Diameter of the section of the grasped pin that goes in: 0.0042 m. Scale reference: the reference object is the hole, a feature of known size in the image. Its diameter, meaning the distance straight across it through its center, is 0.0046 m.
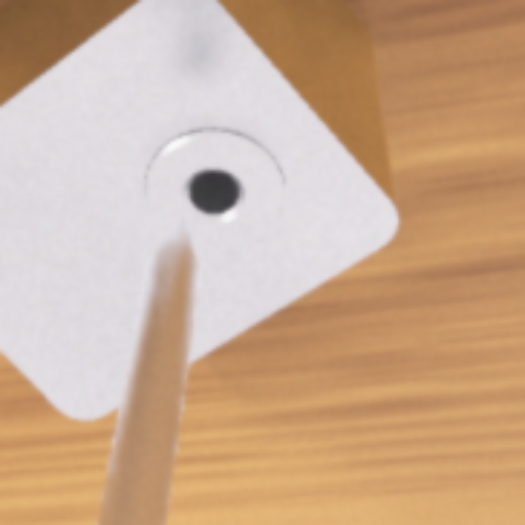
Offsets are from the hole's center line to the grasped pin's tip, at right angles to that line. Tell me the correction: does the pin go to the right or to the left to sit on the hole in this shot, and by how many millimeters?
To the right, 2.4 millimeters
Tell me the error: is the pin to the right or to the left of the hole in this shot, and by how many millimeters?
To the left, 2.4 millimeters
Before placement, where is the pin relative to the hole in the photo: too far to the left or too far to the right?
It's too far to the left.
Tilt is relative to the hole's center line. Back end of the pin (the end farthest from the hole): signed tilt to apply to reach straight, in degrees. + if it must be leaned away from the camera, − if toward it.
-8°
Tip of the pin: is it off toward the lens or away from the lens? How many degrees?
Toward the lens, 8°
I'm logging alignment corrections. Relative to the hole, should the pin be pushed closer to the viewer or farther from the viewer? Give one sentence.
It should be pushed farther from the viewer.
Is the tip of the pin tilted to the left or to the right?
The tip is tilted to the right.
